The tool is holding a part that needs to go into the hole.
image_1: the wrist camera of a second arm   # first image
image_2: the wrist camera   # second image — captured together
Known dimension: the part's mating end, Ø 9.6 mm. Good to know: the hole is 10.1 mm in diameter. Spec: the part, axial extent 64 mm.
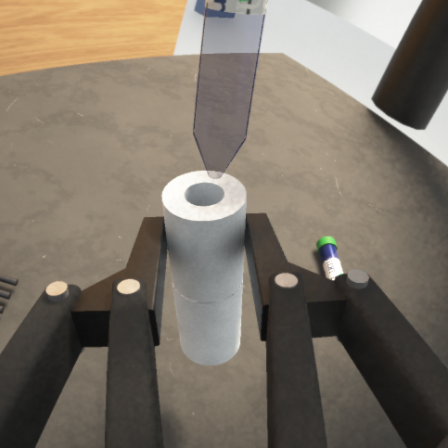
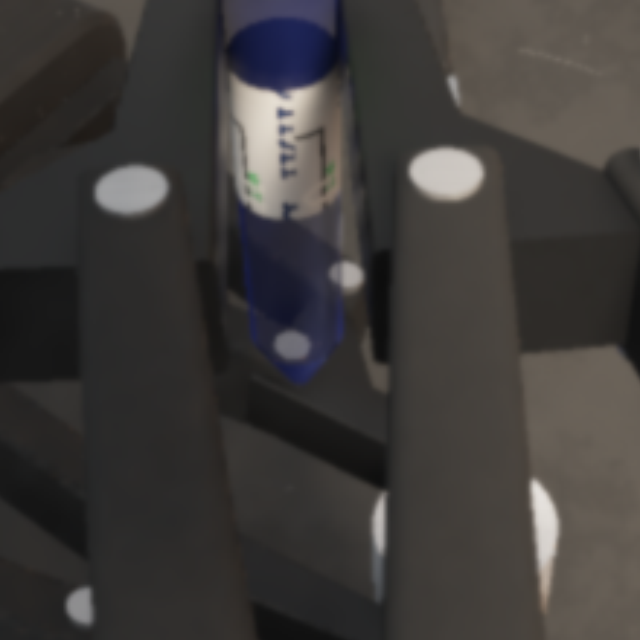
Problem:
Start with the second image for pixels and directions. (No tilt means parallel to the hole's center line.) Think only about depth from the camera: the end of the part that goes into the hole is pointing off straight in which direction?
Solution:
Away from the camera
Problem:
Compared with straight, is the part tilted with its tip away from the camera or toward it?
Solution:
It's tilted with its tip away from the camera.
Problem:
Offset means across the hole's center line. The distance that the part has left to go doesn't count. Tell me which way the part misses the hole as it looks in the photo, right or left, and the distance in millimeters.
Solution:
Left, 18.4 millimeters
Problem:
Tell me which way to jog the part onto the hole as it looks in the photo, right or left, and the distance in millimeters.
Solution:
Right, 18.4 millimeters
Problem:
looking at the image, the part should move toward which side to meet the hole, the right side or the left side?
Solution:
the right side
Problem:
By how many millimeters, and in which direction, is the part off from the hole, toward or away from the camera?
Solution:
6.9 mm away from the camera
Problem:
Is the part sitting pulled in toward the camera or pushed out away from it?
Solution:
Pushed out away from the camera, 6.9 mm.
